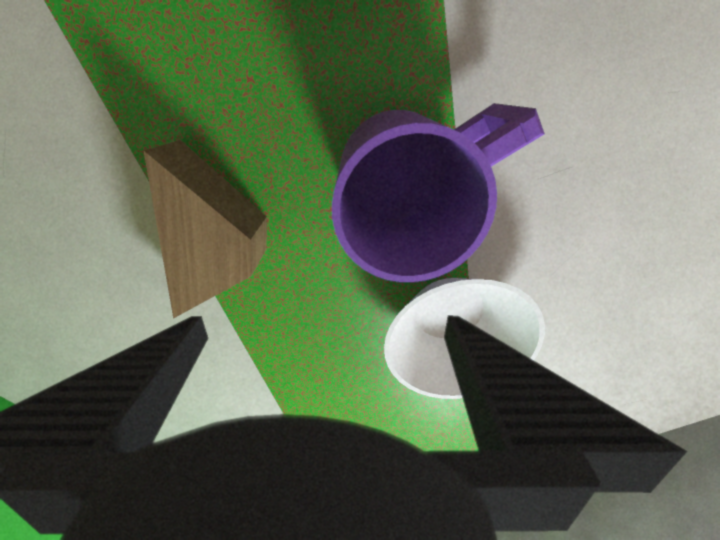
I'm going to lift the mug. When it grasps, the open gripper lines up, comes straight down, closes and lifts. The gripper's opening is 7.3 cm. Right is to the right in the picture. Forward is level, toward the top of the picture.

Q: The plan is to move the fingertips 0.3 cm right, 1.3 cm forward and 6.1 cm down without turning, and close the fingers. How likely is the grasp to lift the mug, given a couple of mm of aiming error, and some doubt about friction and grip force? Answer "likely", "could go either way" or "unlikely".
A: likely

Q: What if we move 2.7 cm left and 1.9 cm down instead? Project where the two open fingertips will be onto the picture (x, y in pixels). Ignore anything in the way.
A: (152, 292) and (357, 291)

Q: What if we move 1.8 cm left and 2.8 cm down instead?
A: (189, 278) and (381, 278)

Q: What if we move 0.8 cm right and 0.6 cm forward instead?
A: (226, 311) and (474, 310)

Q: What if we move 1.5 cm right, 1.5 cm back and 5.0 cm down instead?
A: (290, 281) and (447, 281)

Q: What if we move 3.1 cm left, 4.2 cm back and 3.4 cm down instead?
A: (189, 350) and (348, 350)

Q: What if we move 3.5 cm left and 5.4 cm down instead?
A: (177, 248) and (340, 248)

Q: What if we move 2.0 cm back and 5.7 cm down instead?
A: (263, 282) and (412, 282)
